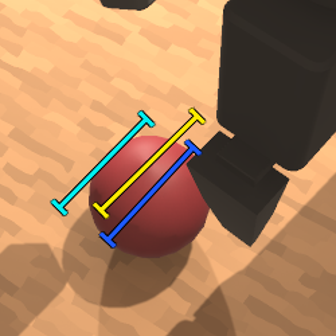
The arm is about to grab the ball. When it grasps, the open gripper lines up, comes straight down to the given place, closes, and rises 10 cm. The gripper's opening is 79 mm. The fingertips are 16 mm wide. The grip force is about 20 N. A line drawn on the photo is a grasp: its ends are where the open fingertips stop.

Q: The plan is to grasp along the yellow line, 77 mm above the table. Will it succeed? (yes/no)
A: no
